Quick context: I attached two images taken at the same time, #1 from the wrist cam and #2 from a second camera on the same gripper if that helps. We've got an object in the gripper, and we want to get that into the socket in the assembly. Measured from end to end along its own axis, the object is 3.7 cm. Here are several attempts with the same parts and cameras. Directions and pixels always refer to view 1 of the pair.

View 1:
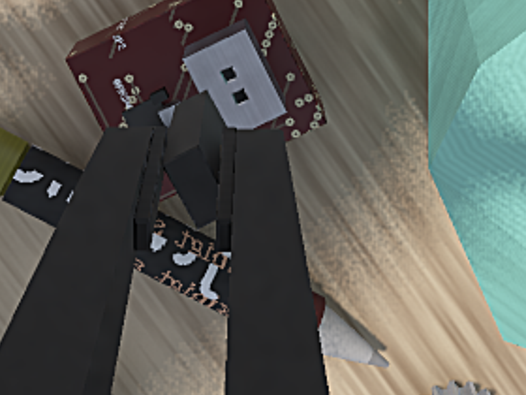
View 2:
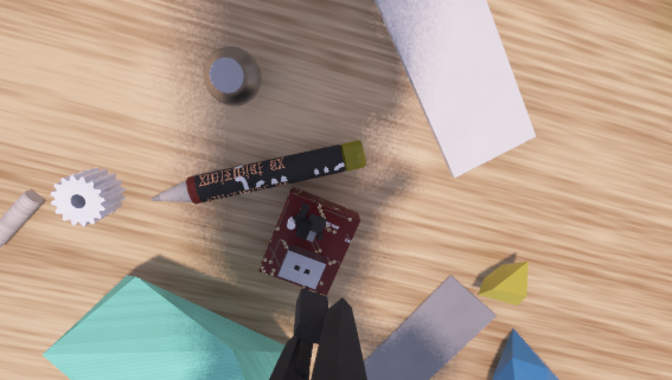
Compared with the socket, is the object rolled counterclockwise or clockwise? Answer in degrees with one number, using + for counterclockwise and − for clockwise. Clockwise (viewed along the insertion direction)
2

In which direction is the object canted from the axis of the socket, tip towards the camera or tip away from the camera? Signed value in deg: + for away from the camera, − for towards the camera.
0

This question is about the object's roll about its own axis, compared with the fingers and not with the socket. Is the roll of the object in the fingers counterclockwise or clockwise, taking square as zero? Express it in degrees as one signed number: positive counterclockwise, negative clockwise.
29

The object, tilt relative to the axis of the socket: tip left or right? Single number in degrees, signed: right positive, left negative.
0

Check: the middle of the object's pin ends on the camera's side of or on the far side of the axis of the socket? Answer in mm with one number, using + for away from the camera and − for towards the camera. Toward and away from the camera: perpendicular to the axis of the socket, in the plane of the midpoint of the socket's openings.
-2

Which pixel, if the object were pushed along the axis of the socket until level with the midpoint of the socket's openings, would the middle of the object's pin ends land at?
(213, 72)

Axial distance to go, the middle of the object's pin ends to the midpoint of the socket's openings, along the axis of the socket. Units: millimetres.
23 mm

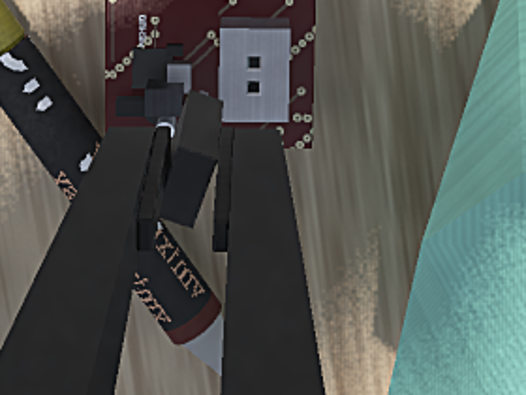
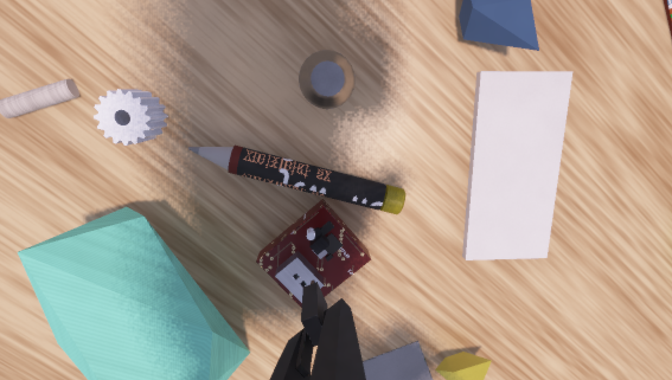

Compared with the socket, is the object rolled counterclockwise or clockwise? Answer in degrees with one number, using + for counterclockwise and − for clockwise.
-19

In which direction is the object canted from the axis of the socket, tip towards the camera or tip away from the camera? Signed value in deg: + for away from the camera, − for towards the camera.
0

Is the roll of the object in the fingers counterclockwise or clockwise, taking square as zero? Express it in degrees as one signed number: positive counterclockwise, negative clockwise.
-19

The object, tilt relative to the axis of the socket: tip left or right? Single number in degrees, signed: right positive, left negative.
0

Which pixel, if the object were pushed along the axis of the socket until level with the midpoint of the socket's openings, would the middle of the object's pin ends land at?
(203, 74)

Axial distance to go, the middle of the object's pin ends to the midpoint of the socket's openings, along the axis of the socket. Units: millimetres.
21 mm
